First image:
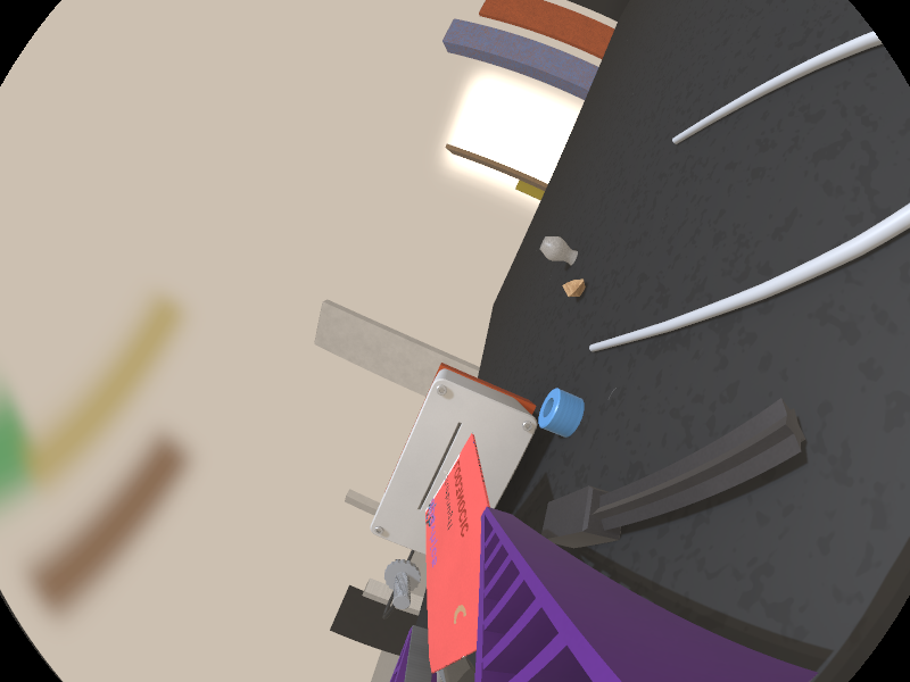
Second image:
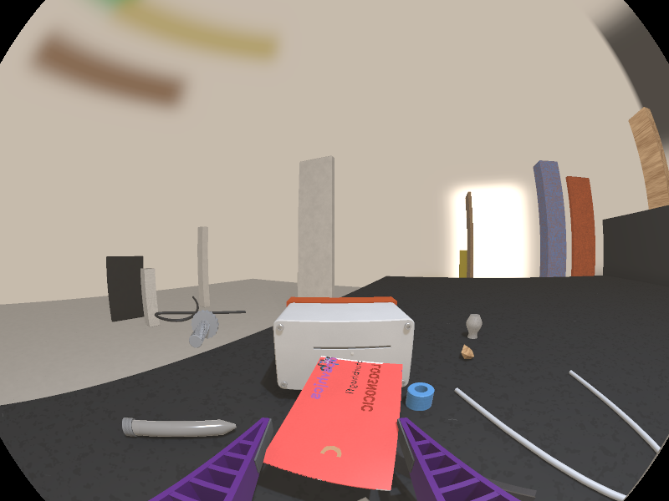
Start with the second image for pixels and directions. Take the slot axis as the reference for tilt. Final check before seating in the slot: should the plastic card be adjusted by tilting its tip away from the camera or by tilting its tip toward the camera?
It should be adjusted by tilting its tip 8° away from the camera.
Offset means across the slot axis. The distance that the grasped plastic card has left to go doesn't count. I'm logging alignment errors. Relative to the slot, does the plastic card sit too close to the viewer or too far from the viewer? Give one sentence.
It sits too far from the viewer.
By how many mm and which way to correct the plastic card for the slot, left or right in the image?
4 mm left
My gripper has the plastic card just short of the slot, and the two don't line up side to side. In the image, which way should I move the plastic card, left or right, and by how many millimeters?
Left, 4 mm
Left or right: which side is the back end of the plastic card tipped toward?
Left
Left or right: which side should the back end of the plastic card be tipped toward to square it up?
Right
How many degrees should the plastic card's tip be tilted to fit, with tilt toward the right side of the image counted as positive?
-17°
